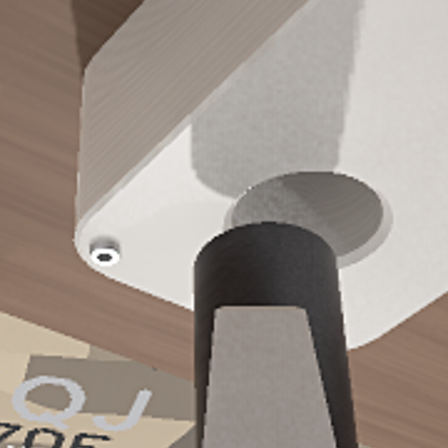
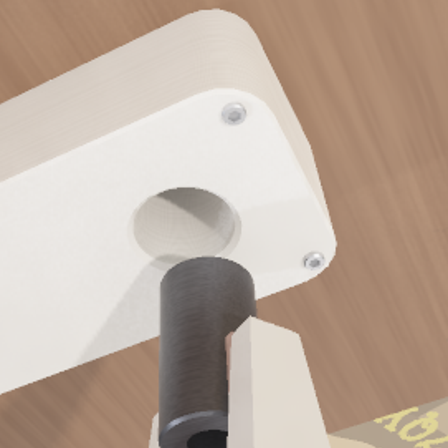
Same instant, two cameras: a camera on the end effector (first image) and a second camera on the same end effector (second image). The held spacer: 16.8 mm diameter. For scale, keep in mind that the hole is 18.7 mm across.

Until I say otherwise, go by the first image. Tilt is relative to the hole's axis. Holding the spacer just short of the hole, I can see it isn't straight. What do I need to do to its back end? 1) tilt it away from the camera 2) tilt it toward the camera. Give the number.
1
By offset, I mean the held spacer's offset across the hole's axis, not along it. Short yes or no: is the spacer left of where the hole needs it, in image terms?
Yes
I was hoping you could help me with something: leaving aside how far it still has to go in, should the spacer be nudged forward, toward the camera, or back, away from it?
back
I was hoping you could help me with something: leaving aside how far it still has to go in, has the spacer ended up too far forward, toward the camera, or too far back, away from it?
forward
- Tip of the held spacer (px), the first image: (265, 270)
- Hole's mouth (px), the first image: (307, 225)
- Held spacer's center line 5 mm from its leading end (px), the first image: (267, 304)
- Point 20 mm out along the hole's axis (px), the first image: (319, 365)
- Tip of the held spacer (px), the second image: (207, 288)
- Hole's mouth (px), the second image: (184, 231)
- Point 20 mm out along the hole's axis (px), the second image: (190, 312)
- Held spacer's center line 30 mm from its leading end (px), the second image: (213, 438)
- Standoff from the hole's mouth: 9.1 mm
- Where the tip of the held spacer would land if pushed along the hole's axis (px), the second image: (203, 253)
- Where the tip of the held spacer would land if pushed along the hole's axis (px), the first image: (261, 209)
